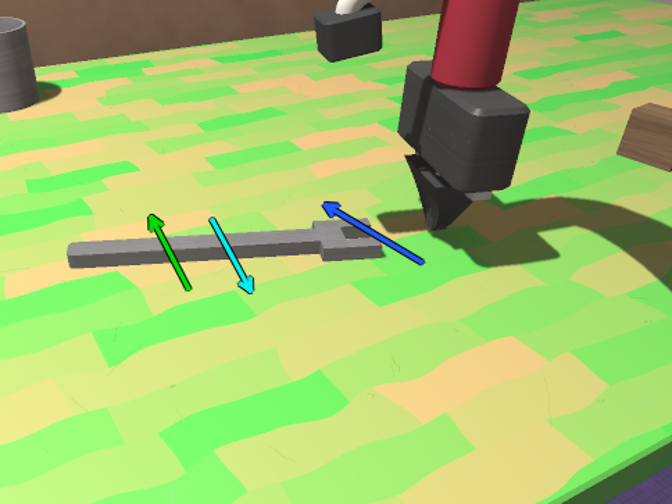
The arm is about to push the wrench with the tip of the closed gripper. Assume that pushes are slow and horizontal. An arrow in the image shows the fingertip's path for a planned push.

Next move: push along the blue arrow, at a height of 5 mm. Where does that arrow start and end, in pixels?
From (421, 262) to (325, 204)

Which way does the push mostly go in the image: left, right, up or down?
left

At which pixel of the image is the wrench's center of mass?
(238, 245)

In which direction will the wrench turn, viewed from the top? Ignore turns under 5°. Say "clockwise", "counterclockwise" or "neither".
counterclockwise
